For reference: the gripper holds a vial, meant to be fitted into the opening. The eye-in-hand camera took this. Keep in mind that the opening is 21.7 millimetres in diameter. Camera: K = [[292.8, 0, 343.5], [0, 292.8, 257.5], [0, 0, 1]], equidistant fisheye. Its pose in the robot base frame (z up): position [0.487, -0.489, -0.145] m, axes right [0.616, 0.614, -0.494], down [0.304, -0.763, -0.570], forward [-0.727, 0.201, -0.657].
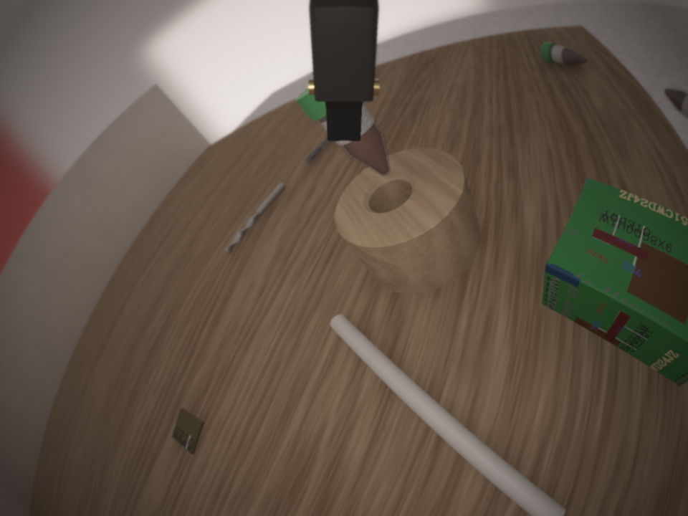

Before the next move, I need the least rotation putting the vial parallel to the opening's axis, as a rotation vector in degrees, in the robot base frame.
[-2, 7, 0]
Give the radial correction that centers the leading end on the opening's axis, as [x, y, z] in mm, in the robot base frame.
[-2.0, -2.9, 0.0]
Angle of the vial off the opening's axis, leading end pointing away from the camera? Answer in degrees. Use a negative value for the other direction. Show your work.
Leading end at (386, 172)
10 mm back along its center line: (373, 155)
If it were straight, that would be at (376, 155)
The difference has a component of 0.9 px further from the camera
At about 1.12 px/mm, that's 0.9 / 1.12 = 0.8 mm
Its rear end leans asin(0.8 / 10) = 5° that way, so its leading end points nearer to the camera
=> -5
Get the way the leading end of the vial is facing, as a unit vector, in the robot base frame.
[0.12, 0.03, -0.99]
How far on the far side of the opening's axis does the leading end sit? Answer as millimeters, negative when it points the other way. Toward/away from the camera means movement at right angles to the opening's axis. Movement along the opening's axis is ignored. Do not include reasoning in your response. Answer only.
0.0
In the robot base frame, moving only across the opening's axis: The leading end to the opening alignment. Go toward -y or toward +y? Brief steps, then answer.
Move to the right ≈ -3.5 mm, along [0.57, 0.82, 0.00]
Move further from the camera ≈ 0.0 mm, along [-0.82, 0.57, 0.00]
y: -3.5 × 0.82 + 0.0 × 0.57 = -2.9 mm
=> -y
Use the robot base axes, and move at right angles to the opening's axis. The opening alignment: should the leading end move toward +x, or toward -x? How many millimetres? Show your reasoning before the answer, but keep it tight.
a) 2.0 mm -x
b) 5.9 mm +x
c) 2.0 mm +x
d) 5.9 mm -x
Move to the right ≈ -3.5 mm, along [0.57, 0.82, 0.00]
Move further from the camera ≈ 0.0 mm, along [-0.82, 0.57, 0.00]
x: -3.5 × 0.57 + 0.0 × -0.82 = -2.0 mm
=> a
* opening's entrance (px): (388, 192)
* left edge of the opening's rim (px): (367, 203)
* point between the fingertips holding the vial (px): (343, 120)
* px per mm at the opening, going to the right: 2.2
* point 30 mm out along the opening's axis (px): (357, 139)
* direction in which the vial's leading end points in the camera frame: [0.58, 0.58, 0.57]
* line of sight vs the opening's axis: 55 degrees
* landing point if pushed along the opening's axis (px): (395, 188)
